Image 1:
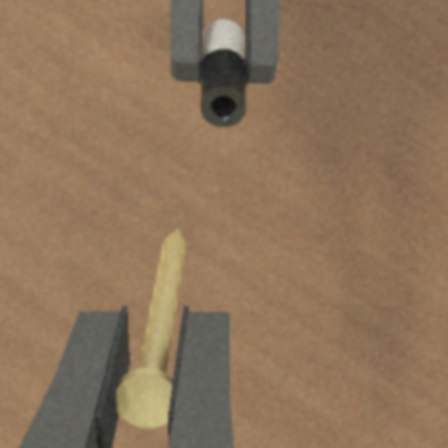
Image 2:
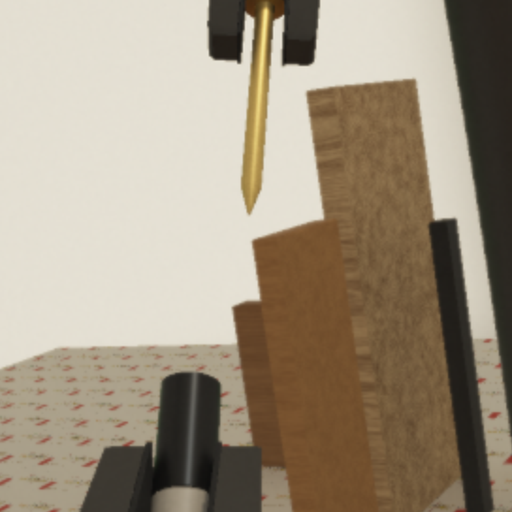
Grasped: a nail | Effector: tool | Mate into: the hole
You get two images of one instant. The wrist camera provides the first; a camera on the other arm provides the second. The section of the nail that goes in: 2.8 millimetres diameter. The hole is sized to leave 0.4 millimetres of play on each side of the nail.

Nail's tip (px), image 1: (177, 230)
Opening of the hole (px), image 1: (223, 107)
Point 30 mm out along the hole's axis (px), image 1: (223, 225)
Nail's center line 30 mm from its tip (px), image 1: (152, 368)
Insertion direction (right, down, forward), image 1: [-0.02, -0.49, 0.87]
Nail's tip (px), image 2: (249, 214)
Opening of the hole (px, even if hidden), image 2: (191, 386)
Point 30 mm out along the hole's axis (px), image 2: (204, 177)
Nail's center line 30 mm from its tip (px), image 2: (263, 31)
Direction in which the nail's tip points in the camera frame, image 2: [-0.05, 0.88, -0.48]
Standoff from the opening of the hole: 26.6 mm
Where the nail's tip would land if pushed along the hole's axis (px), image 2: (243, 400)
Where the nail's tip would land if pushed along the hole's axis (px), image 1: (183, 126)

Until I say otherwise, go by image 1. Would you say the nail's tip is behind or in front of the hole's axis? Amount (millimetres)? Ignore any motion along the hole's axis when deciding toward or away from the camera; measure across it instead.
Behind, 3.2 mm

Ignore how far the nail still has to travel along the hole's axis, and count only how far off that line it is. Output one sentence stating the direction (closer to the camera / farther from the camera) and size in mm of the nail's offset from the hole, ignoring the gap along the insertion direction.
The nail is 3.2 mm farther from the camera.

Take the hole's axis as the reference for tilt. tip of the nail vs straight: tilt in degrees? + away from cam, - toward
+7.3°

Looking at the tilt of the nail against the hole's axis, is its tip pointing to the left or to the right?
Right

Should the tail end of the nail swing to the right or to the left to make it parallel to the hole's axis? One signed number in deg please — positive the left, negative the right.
-2.7

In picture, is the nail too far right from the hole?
No

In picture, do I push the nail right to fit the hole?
Yes

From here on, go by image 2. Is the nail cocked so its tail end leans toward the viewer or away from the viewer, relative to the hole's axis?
Toward

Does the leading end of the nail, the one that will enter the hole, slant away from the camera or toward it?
away
